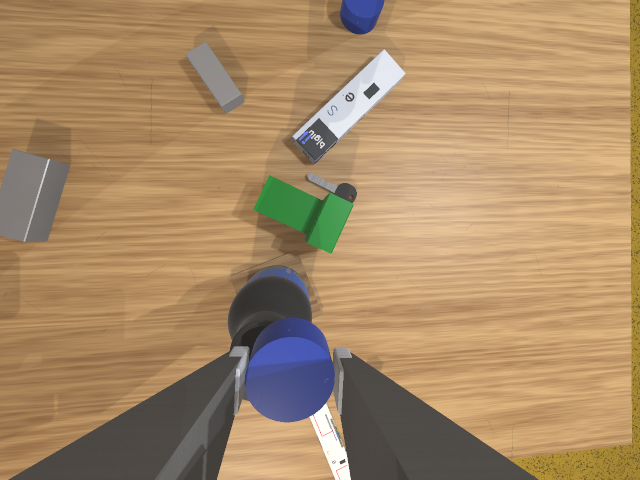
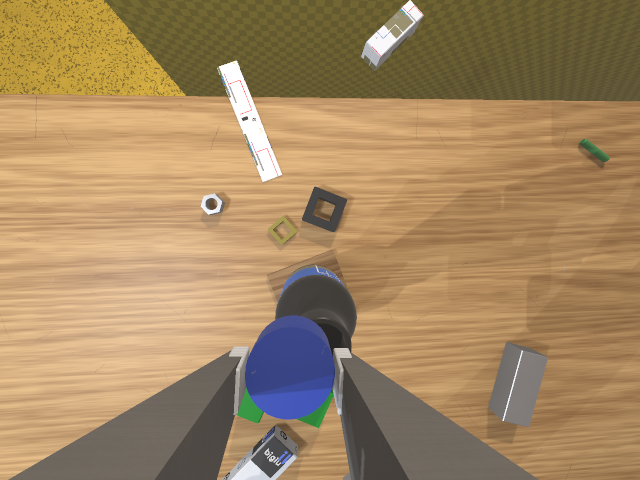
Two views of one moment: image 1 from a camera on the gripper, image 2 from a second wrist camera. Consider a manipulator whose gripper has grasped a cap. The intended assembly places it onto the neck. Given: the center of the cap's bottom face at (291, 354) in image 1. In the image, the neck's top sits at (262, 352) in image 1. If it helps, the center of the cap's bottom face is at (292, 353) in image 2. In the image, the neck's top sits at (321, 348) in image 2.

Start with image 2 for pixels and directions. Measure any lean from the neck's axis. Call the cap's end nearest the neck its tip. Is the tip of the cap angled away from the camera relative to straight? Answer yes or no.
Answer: yes
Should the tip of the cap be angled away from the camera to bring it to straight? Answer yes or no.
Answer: no
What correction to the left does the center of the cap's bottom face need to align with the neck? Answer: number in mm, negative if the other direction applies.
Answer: -13.6
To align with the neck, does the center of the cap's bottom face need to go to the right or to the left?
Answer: right
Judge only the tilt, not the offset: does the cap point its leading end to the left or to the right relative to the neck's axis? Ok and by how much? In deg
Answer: 0.2° left
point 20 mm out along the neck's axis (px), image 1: (256, 375)
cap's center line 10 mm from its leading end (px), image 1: (290, 366)
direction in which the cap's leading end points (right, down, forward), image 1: [-0.11, -0.08, 0.99]
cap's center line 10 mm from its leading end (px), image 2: (291, 363)
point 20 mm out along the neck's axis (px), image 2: (324, 370)
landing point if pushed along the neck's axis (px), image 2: (292, 349)
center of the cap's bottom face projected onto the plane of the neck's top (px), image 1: (291, 350)
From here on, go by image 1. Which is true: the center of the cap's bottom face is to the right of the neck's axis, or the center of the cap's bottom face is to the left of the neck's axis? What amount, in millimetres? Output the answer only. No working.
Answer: 13.4 mm right
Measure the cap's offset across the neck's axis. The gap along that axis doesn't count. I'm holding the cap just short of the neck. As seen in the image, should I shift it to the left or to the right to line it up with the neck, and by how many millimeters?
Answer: To the left, 13.4 mm
